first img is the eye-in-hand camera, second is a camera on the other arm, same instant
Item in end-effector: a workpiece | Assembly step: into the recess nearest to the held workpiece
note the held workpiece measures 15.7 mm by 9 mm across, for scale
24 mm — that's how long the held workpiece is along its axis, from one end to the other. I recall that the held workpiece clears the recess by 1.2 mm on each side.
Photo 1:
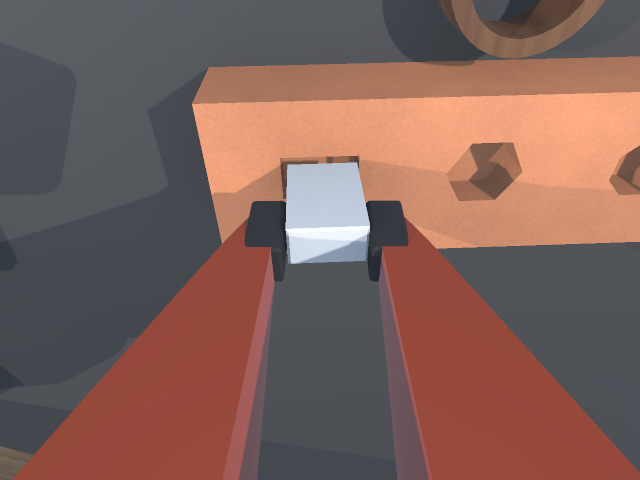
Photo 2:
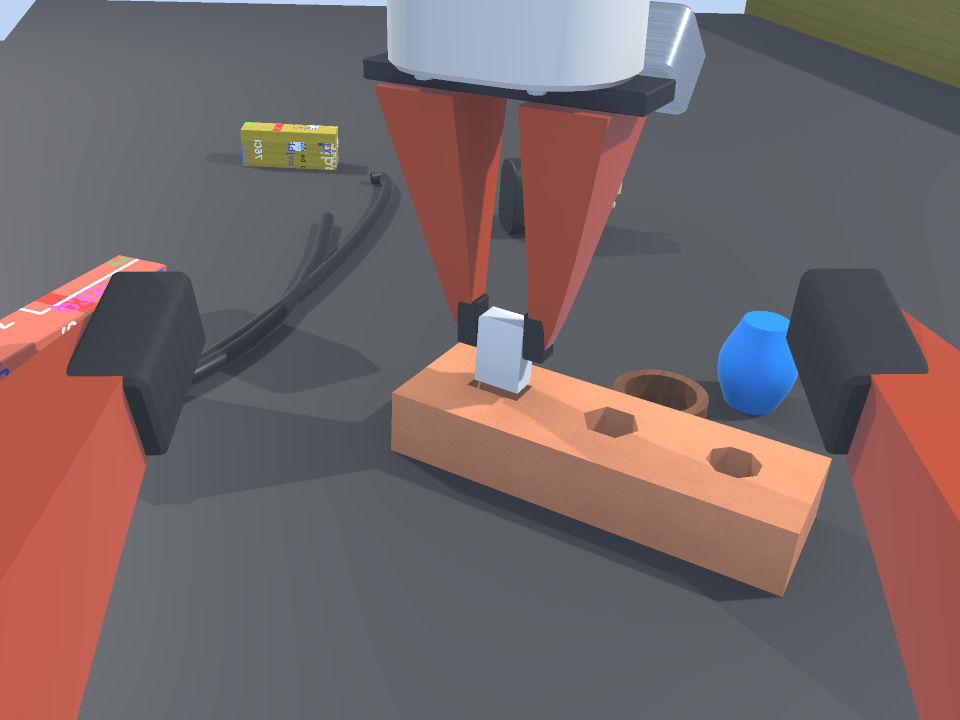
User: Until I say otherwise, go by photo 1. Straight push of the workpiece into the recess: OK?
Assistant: Yes. It's lined up and straight, so slide it straight in.
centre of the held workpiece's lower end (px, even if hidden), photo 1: [322, 179]
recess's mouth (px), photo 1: [320, 178]
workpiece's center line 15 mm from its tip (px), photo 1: [325, 218]
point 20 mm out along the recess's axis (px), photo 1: [323, 232]
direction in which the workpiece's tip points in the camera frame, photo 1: [-0.04, -0.66, 0.75]
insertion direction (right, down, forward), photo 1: [-0.04, -0.65, 0.76]
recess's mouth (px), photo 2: [499, 385]
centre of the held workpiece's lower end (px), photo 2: [502, 382]
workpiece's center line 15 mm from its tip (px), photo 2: [505, 341]
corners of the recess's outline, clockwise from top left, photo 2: [467, 384], [483, 370], [532, 386], [516, 401]
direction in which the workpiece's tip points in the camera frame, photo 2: [-0.06, 0.87, 0.48]
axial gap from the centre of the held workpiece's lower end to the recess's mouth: 1.2 mm
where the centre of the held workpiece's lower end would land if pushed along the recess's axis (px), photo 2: [501, 385]
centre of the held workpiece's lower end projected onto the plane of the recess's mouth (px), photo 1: [322, 176]
